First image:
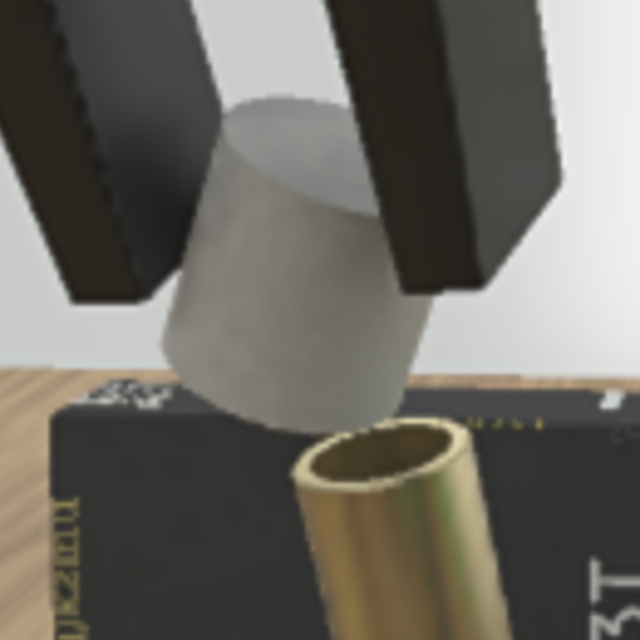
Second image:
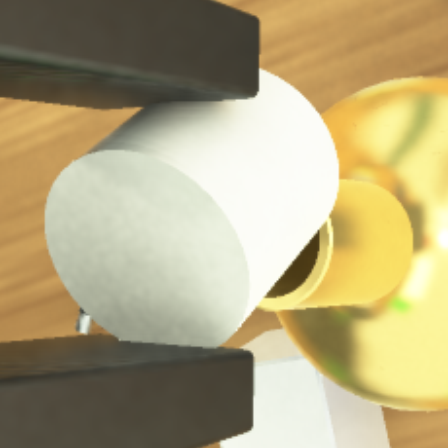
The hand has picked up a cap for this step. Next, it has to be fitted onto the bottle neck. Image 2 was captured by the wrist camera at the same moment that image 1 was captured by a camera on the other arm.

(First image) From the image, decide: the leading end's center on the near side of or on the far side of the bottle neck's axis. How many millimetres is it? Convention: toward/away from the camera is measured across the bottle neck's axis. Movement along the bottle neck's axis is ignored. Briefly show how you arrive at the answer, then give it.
The first image: leading end at [281, 370], bottle neck at [381, 452]
The second image: leading end at [245, 157], bottle neck at [268, 240]
Let g be the gap along the axis, d the offset away from the first image's camera, and s the offset to the right in the first image
s ≈ -5.3 mm
In the first image it looks 6.9 mm out along the axis: 0.94 g + 0.35 d + 0.01 s = 6.9
In the second image it looks 2.0 mm out along the axis: 0.5 g - 0.75 d - 0.43 s = 2.0
Solving: g = 5.8 mm, d = 4.2 mm
So: Far side, 4.2 mm
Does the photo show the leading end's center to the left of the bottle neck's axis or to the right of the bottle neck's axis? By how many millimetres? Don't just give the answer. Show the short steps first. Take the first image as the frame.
Leading end at [281, 370], bottle neck at [381, 452]
Gap along the axis ≈ 5.8 mm
Pushed straight on, it lands at [299, 449]
Its miss has a component of 79.1 px left
Scale that way ≈ 14.92 px/mm
Offset = 79.1 / 14.92 = 5.3 mm
So: Left, 5.3 mm
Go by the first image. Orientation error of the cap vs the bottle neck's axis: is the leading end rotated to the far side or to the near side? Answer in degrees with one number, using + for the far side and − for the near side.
13
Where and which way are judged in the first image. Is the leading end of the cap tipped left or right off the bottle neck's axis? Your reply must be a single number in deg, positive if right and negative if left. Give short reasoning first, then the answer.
Leading end at [281, 370]
10 mm back along its center line: [320, 244]
If it were straight, that would be at [248, 232]
The difference has a component of 67.7 px right
At about 15.34 px/mm, that's 67.7 / 15.34 = 4.4 mm
Its rear end leans asin(4.4 / 10) = 26° that way, so its leading end points left
So: -26
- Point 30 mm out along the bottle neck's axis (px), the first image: [285, 21]
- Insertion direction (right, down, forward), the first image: [0.14, 0.92, 0.36]
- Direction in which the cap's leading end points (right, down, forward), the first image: [-0.36, 0.84, 0.41]
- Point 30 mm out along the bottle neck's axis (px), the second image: [32, 235]
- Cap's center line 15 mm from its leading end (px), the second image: [154, 246]
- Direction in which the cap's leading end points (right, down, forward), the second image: [0.45, -0.47, 0.76]
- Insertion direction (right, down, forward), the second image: [0.55, 0.01, 0.84]
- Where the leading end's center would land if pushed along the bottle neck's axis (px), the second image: [280, 162]
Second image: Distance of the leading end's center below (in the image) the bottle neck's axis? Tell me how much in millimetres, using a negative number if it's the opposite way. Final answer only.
-6.7
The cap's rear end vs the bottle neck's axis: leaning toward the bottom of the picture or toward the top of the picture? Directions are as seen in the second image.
Down
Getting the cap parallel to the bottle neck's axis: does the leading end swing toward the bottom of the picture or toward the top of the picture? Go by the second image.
Down
